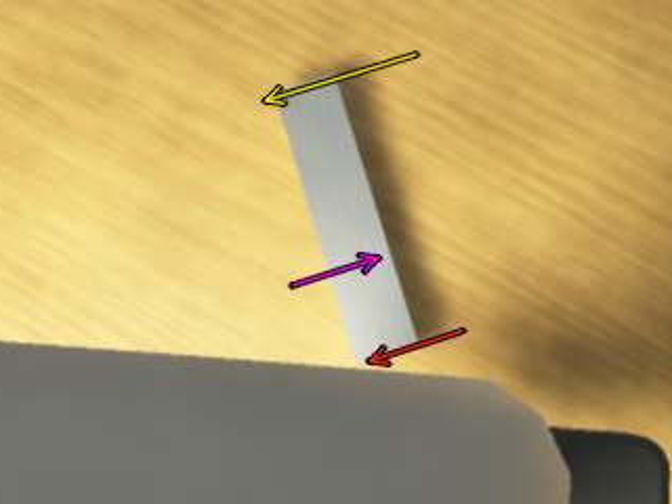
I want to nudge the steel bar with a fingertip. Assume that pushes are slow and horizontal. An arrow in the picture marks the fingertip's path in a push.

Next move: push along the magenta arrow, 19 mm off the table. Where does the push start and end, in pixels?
From [291, 285] to [377, 258]

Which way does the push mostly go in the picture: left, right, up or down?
right

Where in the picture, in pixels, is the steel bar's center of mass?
[347, 219]

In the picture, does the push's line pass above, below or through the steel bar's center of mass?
Below it

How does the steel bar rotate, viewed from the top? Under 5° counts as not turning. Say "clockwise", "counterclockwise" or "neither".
counterclockwise
